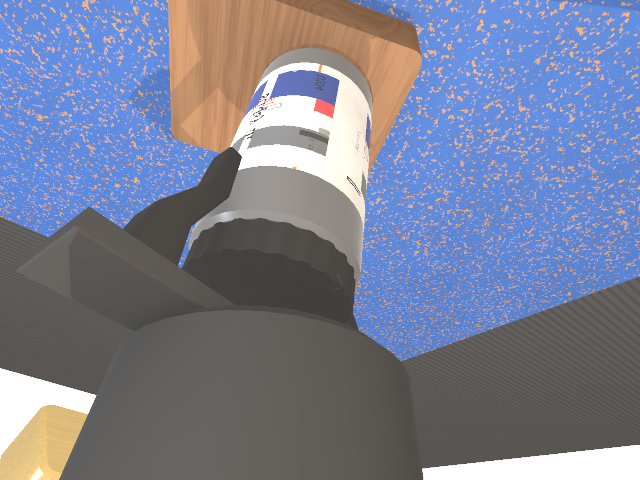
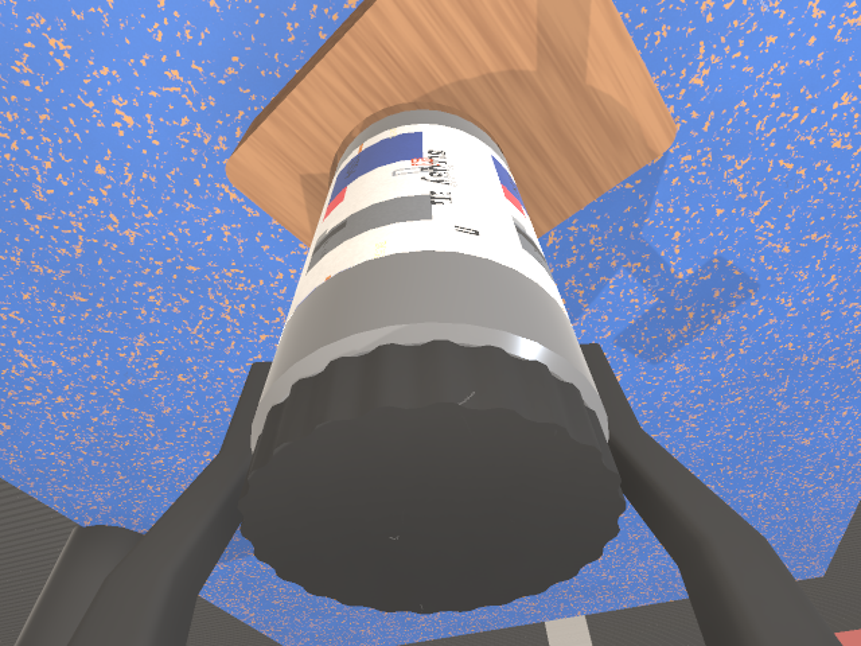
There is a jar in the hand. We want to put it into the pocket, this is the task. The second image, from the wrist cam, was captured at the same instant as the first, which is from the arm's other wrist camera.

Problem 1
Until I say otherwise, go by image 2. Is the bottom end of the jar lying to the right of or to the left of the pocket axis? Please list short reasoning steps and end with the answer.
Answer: Leading end at (423, 202), pocket at (419, 195)
Gap along the axis ≈ 3.0 mm
Pushed straight in, it lands at (423, 198)
Its miss has a component of 2.9 px right
Scale that way ≈ 2.77 px/mm
Offset = 2.9 / 2.77 = 1.0 mm
So: Right
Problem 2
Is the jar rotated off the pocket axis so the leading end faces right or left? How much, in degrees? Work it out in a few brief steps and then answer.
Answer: Leading end at (423, 202)
50 mm back along its center line: (425, 278)
If it were straight, that would be at (429, 286)
The difference has a component of 3.2 px left
At about 3.57 px/mm, that's 3.2 / 3.57 = 0.9 mm
Its rear end leans asin(0.9 / 50) = 1° that way, so its leading end points right
So: Right, 1°
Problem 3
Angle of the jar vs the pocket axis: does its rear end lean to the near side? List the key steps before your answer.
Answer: Leading end at (423, 202)
50 mm back along its center line: (425, 278)
If it were straight, that would be at (429, 286)
The difference has a component of 7.8 px to the near side
At about 2.88 px/mm, that's 7.8 / 2.88 = 2.7 mm
Its rear end leans asin(2.7 / 50) = 3° that way, so its leading end points to the far side
So: Yes
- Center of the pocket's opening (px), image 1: (315, 104)
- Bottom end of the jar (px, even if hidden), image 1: (314, 105)
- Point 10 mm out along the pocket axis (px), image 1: (313, 114)
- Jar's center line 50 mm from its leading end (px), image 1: (300, 163)
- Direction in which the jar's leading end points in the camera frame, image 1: [0.13, -0.78, 0.62]
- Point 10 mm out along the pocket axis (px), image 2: (420, 209)
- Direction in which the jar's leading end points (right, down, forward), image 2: [-0.02, -0.62, 0.79]
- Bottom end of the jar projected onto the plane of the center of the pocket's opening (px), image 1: (315, 102)
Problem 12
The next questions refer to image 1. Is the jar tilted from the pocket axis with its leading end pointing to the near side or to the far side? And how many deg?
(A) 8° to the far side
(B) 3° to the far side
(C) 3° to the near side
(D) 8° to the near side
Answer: C
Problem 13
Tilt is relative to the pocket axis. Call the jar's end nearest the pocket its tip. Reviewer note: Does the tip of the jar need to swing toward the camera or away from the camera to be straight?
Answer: The tip needs to swing 3° away from the camera.
